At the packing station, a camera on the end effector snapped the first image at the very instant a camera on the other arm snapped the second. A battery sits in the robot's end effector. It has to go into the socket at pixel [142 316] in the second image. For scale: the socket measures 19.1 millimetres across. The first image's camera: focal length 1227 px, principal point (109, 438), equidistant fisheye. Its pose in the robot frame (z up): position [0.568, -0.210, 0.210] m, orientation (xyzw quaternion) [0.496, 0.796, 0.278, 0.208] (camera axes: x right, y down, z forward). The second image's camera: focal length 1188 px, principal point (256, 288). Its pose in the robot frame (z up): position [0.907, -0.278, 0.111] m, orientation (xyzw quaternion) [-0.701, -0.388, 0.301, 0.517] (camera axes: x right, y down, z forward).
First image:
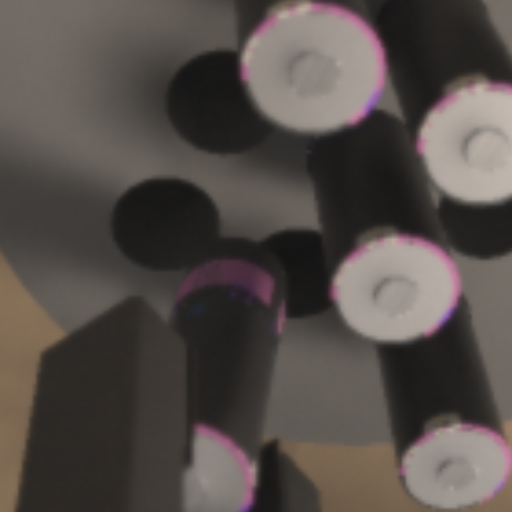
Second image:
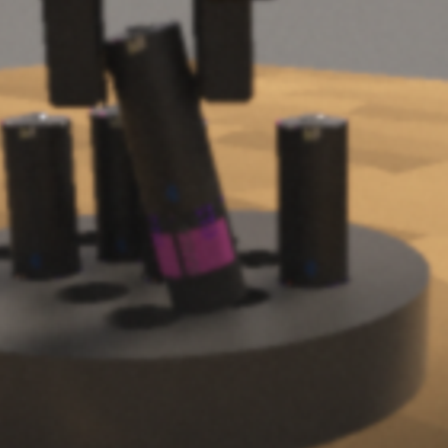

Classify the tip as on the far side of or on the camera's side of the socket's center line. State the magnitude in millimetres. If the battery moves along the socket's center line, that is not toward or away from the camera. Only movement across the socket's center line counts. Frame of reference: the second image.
Far side, 3.6 mm

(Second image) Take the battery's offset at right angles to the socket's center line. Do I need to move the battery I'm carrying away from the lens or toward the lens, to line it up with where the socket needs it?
I need to move it toward the lens.

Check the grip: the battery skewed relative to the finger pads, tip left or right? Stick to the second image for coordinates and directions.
Right

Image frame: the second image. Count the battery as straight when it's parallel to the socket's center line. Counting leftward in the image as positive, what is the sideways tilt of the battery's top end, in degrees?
12.1°

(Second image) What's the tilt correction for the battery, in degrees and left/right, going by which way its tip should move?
12.1° left
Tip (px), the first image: (236, 284)
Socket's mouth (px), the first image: (165, 225)
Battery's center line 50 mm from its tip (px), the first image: (198, 426)
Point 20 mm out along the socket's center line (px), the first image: (163, 288)
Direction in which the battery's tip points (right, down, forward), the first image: [0.19, -0.51, 0.84]
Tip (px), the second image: (210, 301)
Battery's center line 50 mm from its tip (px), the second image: (157, 96)
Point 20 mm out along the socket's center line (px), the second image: (138, 233)
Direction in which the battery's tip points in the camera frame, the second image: [0.23, 0.92, 0.31]
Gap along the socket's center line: 1.9 mm
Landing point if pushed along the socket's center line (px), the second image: (210, 309)
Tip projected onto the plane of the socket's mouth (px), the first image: (235, 278)
